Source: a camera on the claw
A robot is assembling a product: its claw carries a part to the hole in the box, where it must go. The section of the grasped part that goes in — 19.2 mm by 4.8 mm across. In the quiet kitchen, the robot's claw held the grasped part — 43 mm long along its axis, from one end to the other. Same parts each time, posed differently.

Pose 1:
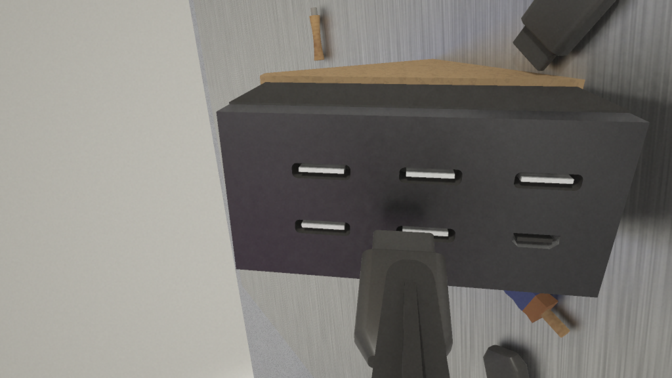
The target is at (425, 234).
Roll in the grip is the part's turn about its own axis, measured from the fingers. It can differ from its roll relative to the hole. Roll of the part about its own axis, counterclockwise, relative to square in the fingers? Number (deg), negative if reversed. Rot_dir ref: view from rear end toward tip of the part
0

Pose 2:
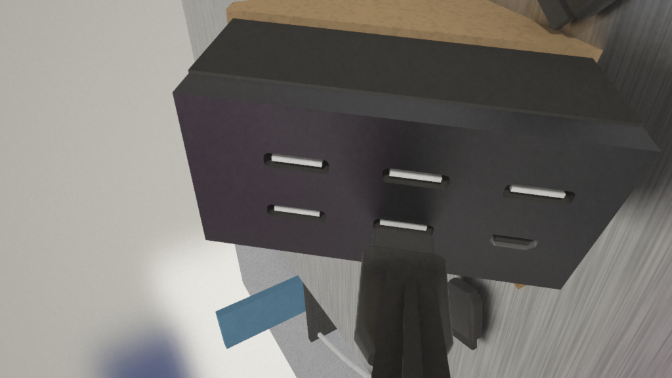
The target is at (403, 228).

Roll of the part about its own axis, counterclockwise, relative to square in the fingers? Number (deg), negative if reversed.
-7

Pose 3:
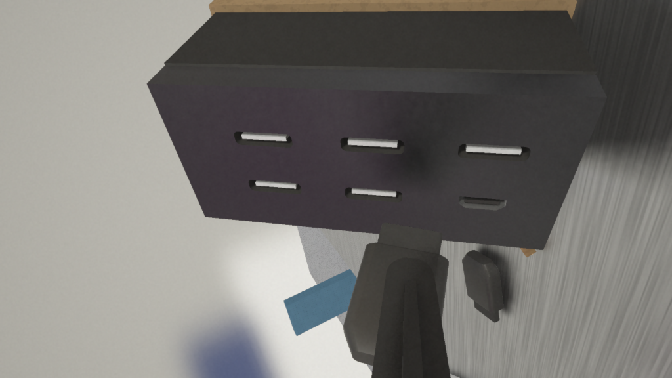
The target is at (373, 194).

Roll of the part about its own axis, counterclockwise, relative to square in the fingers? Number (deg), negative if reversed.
0

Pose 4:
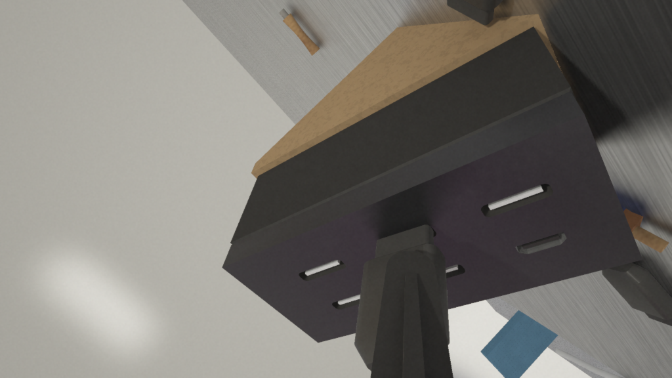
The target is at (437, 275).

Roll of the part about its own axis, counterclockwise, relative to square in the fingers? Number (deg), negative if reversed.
+31

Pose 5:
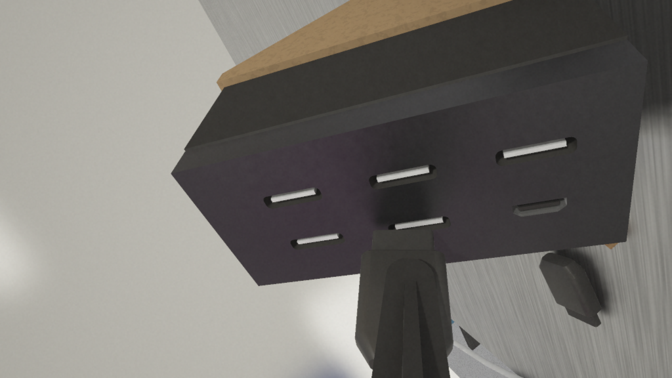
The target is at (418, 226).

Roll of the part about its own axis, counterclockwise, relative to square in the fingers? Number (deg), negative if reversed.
+4

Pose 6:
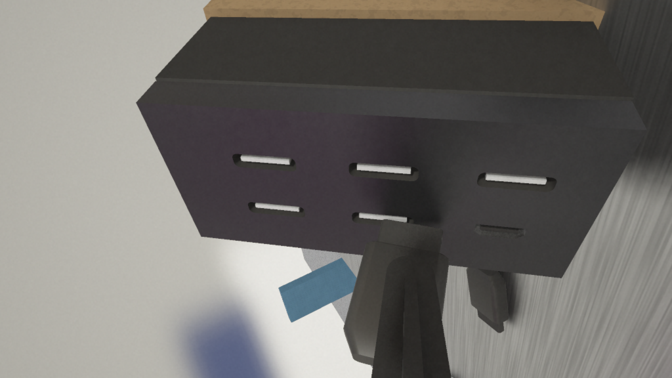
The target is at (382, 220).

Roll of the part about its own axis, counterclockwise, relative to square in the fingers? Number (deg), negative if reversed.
-1

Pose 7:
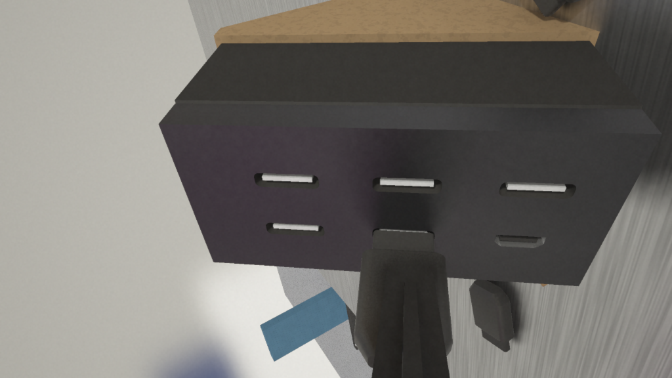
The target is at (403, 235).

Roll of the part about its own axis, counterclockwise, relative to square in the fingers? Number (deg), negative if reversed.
0

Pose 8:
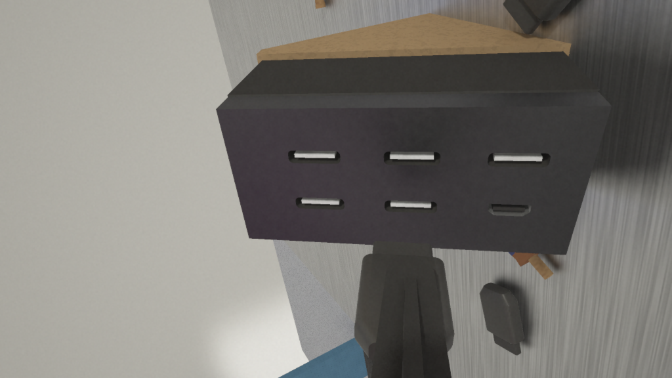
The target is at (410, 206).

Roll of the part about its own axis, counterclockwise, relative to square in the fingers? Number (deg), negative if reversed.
0
